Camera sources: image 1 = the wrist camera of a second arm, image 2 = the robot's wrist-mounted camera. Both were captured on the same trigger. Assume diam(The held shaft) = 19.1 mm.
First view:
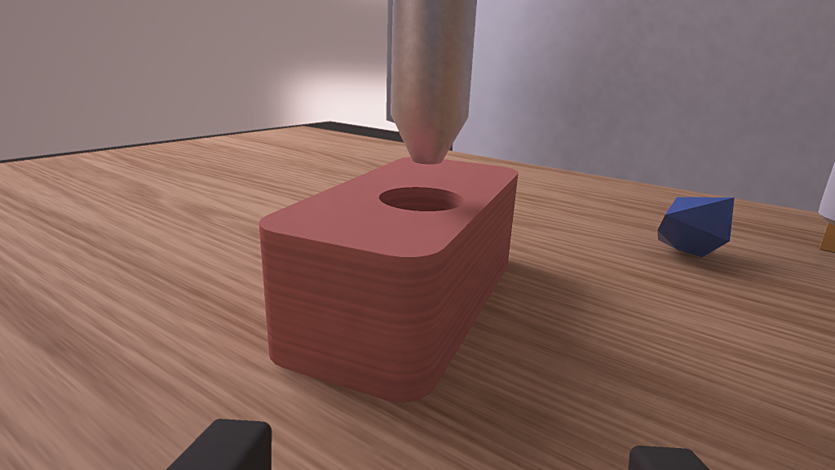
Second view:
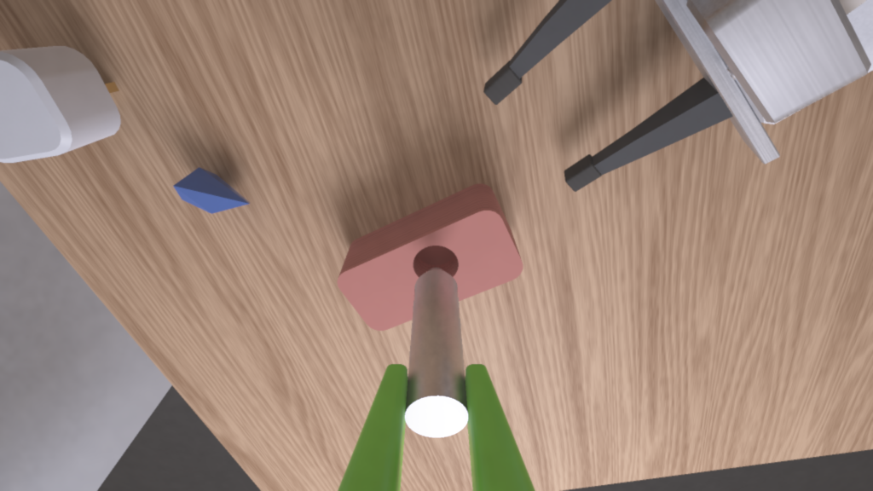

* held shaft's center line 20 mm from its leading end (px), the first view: [431, 78]
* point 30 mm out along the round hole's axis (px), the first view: [427, 79]
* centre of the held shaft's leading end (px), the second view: [436, 274]
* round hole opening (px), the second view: [435, 265]
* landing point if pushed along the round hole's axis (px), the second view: [436, 262]
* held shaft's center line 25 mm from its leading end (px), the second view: [436, 307]
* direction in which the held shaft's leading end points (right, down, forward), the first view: [-0.04, 0.93, 0.35]
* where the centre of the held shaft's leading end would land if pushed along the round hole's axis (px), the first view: [425, 199]

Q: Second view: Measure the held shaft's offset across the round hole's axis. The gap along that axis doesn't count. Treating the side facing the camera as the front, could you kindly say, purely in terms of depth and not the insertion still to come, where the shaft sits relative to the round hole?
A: In front of it

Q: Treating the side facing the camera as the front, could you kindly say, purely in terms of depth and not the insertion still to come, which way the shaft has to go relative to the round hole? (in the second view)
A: Toward the back
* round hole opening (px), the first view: [421, 198]
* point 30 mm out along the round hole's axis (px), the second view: [435, 303]
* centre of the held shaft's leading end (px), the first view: [427, 161]
